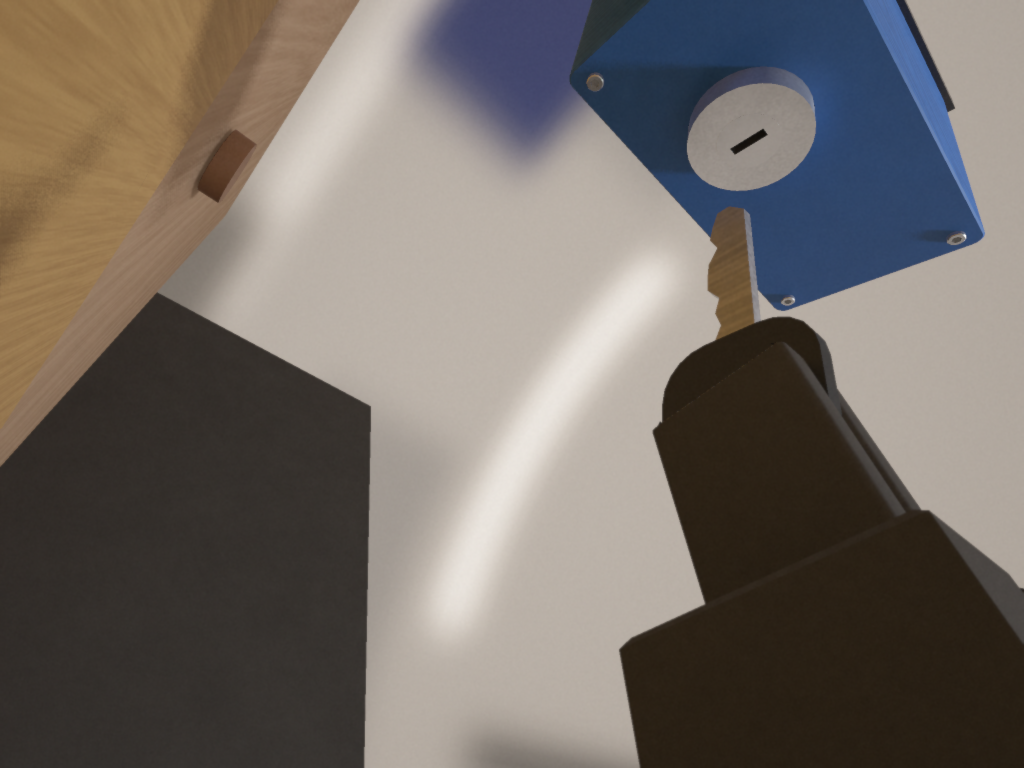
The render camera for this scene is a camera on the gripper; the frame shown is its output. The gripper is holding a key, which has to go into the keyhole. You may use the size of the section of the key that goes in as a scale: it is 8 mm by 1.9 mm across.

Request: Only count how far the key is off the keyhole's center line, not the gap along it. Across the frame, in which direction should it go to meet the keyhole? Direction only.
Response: right
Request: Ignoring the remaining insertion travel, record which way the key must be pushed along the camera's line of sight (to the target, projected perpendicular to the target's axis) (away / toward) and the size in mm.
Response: Away, 11.1 mm
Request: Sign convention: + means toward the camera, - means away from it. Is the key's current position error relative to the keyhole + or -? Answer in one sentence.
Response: The error is +.
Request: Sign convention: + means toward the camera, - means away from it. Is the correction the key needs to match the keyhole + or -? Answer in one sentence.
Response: The correction is -.
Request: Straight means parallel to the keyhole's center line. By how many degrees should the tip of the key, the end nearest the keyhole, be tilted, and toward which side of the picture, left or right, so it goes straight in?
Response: 4° to the right
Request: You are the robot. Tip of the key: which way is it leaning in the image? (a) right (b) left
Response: b
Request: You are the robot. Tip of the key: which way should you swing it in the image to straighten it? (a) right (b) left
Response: a
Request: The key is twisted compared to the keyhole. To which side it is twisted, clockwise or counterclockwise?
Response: Counterclockwise
